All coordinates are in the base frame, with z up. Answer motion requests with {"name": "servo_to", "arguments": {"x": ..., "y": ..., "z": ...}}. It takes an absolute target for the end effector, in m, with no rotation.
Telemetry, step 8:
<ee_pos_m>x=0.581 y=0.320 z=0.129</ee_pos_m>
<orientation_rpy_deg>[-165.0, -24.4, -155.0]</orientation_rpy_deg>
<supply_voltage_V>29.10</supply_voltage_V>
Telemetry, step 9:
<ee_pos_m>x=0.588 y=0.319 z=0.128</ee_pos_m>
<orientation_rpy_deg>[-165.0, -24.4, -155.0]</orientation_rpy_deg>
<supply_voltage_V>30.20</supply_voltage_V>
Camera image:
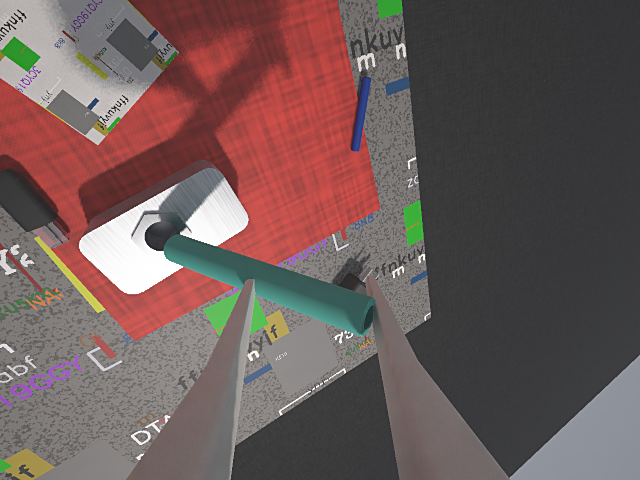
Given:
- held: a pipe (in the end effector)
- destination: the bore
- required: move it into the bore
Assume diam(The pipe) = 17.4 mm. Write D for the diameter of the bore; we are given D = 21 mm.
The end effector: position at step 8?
x=0.581 y=0.320 z=0.129
